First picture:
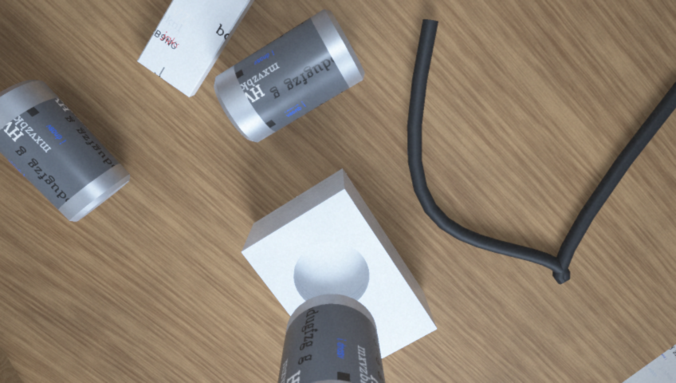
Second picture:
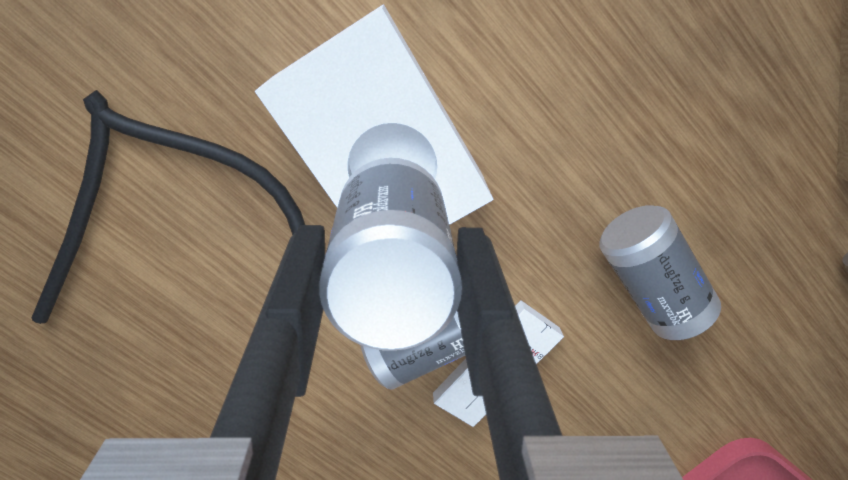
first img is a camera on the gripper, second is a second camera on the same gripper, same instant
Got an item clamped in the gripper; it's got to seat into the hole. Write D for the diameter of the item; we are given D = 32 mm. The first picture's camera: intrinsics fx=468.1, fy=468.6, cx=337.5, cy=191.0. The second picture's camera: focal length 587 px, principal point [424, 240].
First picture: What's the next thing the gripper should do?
It's lined up and straight, so push it straight in.
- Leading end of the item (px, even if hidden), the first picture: [331, 330]
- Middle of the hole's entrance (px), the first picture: [331, 276]
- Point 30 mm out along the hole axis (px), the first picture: [331, 314]
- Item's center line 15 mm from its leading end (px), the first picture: [331, 357]
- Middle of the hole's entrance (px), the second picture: [392, 167]
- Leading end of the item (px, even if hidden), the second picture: [391, 206]
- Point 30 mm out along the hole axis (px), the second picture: [392, 194]
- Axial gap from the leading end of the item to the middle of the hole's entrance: 40 mm
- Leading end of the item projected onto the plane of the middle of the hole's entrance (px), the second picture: [392, 167]
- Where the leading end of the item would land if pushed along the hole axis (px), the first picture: [331, 276]
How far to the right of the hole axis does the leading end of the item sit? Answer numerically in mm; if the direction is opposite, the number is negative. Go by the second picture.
0
